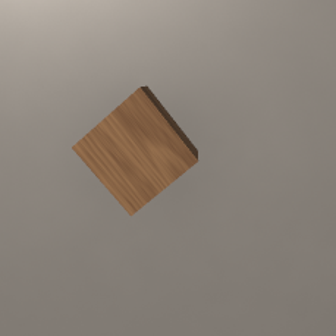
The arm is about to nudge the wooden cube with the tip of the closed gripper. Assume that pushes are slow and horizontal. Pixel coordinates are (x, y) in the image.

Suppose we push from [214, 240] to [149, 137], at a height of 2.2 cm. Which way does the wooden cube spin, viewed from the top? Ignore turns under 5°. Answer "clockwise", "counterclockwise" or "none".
counterclockwise
